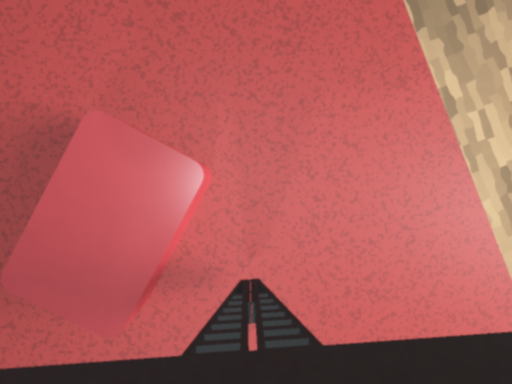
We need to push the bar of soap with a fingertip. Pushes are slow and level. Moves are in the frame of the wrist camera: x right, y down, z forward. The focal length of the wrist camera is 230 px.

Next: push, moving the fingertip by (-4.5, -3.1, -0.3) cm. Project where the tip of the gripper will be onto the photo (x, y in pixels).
(155, 225)

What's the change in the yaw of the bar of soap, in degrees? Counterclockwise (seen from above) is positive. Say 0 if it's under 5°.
11

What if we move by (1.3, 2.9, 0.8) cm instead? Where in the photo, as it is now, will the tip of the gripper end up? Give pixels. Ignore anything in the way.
(274, 336)
